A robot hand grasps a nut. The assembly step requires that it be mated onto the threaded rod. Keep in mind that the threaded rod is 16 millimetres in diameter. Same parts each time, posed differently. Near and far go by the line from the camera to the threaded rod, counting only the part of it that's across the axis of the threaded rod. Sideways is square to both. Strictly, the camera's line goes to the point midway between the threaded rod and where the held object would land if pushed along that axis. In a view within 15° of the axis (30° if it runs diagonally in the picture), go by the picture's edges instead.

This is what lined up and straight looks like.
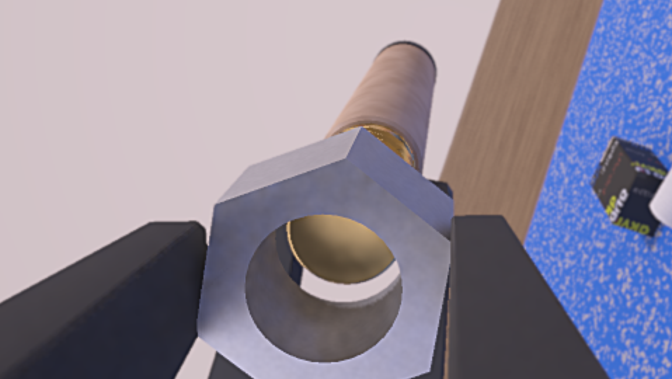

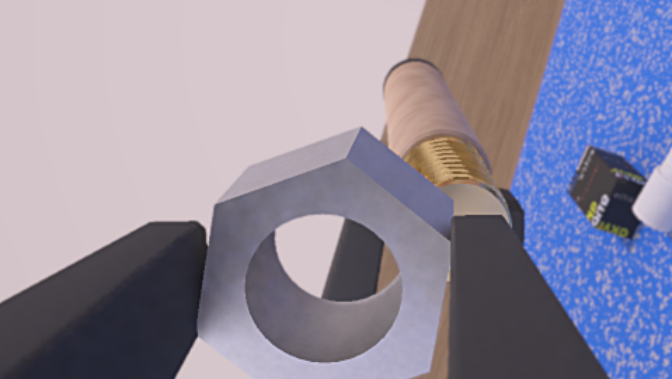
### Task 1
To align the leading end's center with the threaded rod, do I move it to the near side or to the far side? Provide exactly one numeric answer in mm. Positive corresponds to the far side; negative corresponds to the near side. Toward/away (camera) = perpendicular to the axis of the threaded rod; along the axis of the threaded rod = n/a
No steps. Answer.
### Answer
+5.4
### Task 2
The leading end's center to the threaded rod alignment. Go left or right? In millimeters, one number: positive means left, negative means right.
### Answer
-15.4
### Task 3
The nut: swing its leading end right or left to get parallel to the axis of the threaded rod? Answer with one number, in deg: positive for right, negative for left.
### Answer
-6
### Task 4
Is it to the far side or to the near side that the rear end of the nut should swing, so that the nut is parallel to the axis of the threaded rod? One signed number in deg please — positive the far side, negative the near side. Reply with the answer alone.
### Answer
0
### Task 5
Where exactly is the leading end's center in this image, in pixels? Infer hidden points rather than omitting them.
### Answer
[342, 238]

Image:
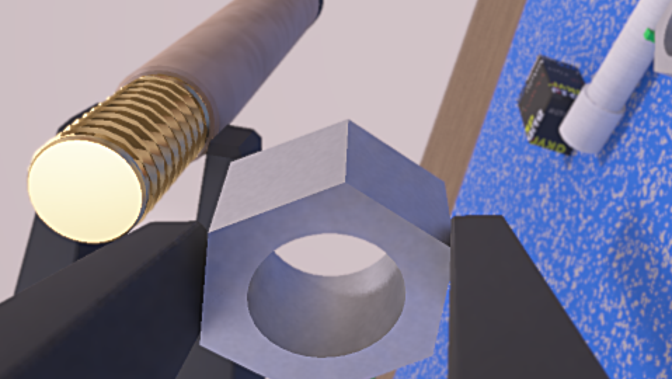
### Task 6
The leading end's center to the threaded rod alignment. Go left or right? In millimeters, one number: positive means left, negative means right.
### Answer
+27.5
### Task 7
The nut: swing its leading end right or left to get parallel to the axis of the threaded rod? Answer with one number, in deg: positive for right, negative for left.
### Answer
+10
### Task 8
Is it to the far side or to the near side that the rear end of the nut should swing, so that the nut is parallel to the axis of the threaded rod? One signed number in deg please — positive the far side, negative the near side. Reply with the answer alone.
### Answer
-1
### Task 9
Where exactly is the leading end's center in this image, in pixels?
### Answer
[333, 221]

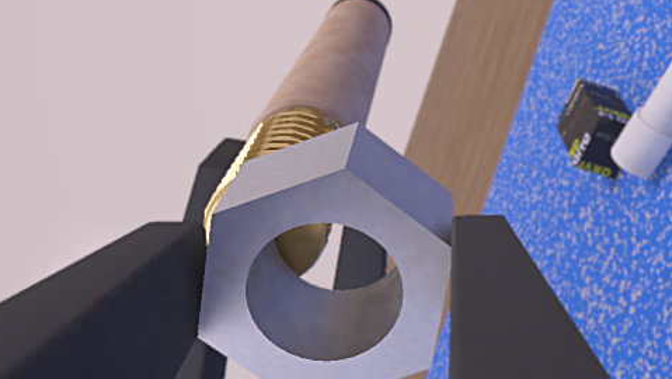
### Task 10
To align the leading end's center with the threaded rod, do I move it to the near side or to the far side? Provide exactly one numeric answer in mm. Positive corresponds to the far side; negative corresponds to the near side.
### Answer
+4.0
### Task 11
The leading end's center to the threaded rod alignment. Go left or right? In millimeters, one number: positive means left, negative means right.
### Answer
+8.9
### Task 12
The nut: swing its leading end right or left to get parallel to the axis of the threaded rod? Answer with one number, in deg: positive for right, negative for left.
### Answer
0
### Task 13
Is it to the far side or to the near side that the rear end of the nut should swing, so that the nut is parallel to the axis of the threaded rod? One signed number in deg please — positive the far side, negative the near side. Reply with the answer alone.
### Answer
0
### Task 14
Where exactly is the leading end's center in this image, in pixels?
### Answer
[341, 230]

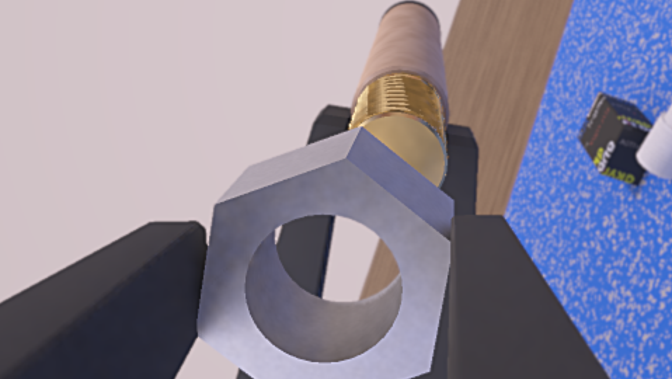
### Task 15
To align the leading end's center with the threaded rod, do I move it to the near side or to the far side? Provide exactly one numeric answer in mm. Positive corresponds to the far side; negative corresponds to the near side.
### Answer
-5.2
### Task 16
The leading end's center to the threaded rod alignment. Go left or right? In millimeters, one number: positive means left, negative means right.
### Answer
-5.0
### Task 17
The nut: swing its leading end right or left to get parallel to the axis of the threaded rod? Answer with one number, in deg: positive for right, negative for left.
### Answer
-3
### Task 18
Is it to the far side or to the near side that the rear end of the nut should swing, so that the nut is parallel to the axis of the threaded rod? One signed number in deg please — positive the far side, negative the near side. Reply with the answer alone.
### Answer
+2
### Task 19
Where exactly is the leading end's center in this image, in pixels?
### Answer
[342, 238]

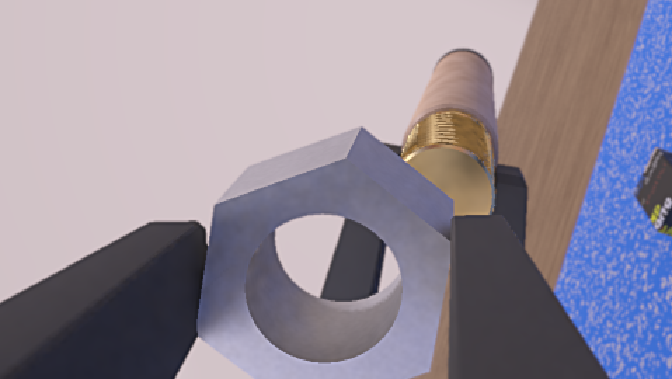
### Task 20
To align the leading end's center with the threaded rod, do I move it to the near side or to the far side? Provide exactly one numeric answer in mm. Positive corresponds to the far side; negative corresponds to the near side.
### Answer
-4.4
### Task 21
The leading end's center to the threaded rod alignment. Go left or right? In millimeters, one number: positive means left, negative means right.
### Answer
-10.8
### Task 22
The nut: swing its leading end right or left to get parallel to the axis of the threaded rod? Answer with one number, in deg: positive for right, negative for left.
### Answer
+3
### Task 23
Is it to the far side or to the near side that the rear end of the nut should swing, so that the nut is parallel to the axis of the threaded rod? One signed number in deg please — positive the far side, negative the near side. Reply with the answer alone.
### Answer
-1
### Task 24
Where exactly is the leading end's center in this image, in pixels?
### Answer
[342, 238]

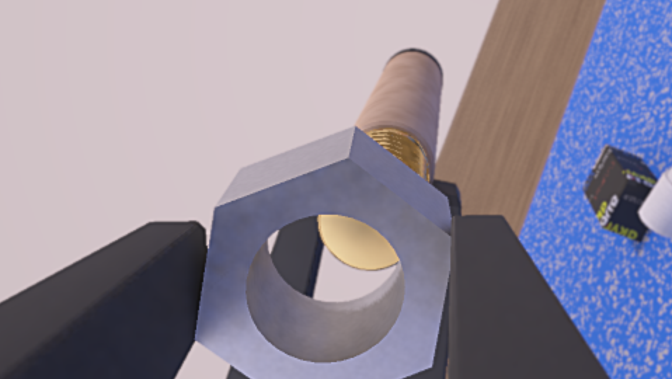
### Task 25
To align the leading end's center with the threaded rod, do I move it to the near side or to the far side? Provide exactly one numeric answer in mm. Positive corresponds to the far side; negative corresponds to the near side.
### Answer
+3.0
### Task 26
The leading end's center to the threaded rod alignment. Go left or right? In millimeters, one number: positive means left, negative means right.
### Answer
-3.6
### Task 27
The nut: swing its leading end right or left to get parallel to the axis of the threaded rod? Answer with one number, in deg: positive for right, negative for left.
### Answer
+4
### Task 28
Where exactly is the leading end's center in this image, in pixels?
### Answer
[336, 238]

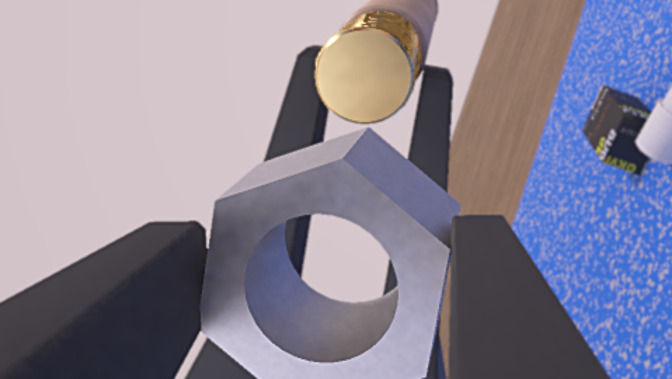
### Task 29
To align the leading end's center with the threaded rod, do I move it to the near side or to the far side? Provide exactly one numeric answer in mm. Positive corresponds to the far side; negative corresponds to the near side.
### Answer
-14.1
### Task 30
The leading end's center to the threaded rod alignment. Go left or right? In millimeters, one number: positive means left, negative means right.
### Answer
+7.6
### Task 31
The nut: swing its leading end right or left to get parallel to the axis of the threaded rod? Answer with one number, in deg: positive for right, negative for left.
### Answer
-5
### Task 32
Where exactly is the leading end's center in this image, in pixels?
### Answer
[350, 238]
